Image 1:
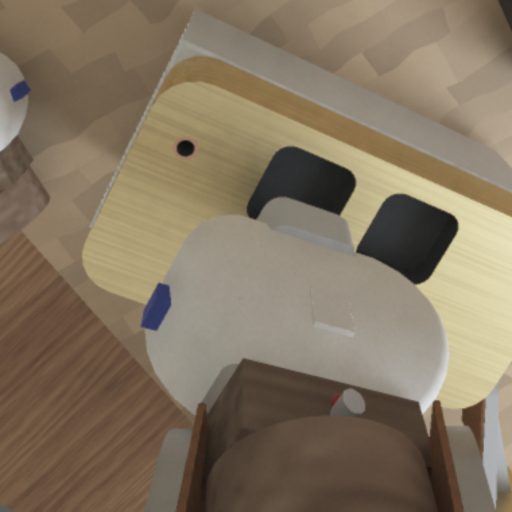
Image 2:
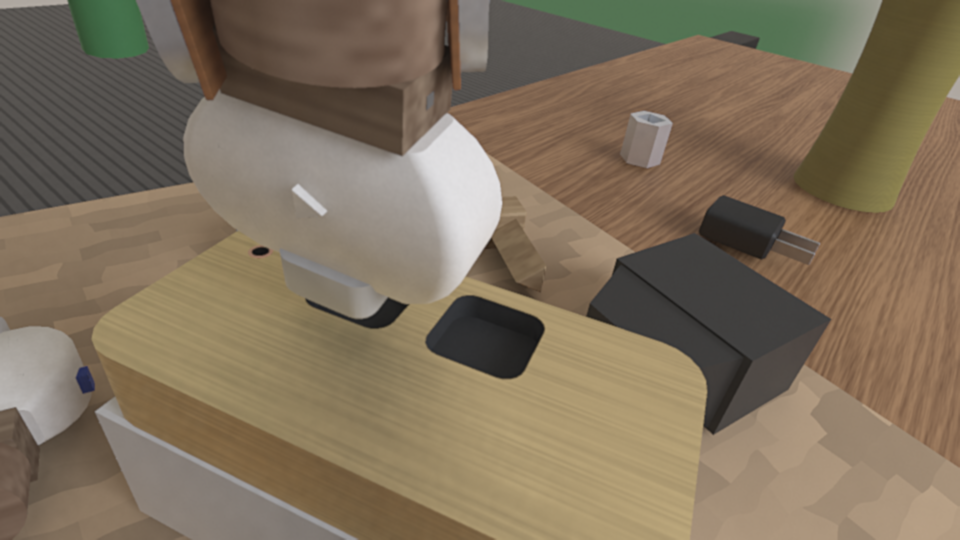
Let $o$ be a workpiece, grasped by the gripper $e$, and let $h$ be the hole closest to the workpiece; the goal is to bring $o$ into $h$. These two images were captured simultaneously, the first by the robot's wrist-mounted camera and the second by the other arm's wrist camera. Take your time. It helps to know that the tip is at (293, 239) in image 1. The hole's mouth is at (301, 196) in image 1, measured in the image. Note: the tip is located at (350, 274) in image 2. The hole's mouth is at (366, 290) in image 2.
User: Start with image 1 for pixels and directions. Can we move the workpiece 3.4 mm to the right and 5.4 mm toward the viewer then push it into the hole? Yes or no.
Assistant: No. Swing the workpiece's tail end 9° toward the viewer, pivoting on its tip. Then make that move, and guide it straight in.
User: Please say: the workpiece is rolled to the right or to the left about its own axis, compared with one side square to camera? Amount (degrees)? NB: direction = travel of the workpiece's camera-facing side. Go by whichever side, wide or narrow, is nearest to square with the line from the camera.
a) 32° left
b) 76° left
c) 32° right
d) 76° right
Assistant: c
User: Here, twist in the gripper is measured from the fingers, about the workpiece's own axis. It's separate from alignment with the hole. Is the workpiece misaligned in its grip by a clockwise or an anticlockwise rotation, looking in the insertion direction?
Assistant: Clockwise
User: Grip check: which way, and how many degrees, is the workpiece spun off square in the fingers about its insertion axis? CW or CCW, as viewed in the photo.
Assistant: CW 28°
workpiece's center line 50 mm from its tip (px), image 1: (318, 477)
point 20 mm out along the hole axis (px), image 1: (310, 245)
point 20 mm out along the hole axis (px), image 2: (364, 215)
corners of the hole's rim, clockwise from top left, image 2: (296, 301), (352, 252), (431, 279), (383, 334)
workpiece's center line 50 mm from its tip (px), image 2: (334, 42)
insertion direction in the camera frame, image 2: [-0.10, 0.81, 0.58]
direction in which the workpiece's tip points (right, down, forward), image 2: [-0.11, 0.71, 0.70]
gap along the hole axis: 8.6 mm
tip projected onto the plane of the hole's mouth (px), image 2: (351, 305)
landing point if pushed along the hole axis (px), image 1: (290, 218)
